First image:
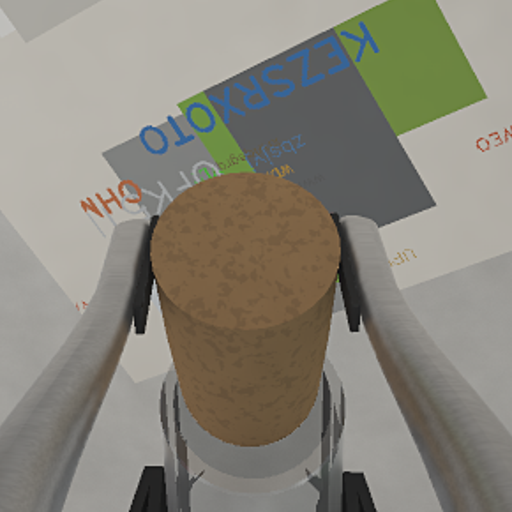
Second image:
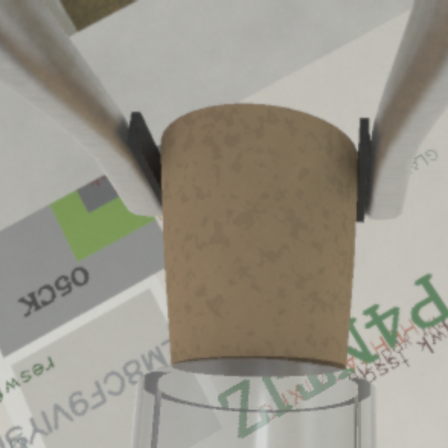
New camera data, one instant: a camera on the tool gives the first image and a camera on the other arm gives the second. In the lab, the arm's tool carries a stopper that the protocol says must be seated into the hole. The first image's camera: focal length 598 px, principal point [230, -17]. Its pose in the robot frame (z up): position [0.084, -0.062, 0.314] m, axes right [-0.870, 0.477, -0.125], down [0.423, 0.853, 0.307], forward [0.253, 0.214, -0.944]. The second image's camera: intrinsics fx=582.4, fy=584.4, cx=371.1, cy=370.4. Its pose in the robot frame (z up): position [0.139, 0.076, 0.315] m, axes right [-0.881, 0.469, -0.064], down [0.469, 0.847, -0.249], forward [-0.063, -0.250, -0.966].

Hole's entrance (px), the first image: [251, 393]
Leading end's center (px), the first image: [249, 368]
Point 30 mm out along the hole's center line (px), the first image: [249, 282]
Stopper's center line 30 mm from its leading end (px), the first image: [246, 273]
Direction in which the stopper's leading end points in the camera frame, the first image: [0.03, 0.90, 0.43]
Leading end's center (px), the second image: [260, 367]
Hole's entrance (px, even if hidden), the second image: [261, 390]
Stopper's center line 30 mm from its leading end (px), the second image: [262, 206]
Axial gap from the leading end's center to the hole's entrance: 4.7 mm
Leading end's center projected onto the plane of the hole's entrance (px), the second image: [260, 393]
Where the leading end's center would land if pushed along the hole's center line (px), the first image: [249, 384]
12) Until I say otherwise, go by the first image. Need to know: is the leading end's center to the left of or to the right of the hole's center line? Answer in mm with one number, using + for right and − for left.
-0.5
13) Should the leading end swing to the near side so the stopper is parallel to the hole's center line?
Yes
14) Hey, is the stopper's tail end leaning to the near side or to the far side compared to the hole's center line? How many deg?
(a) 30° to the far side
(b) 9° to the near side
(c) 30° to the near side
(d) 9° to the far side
b
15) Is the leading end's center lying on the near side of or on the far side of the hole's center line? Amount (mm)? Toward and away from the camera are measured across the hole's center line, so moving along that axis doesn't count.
Far side, 2.2 mm
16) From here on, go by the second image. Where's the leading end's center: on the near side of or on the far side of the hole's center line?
Far side
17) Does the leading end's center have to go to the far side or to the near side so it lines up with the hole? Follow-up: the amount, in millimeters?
Near side, 2.2 mm
